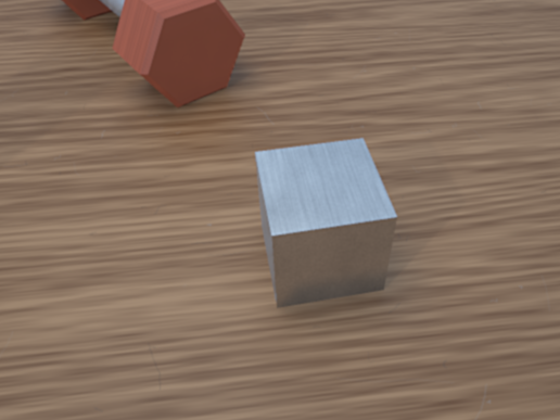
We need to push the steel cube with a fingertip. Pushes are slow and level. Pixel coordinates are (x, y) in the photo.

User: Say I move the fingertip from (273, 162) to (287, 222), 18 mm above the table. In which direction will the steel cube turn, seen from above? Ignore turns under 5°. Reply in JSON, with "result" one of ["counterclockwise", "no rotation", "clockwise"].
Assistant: {"result": "counterclockwise"}
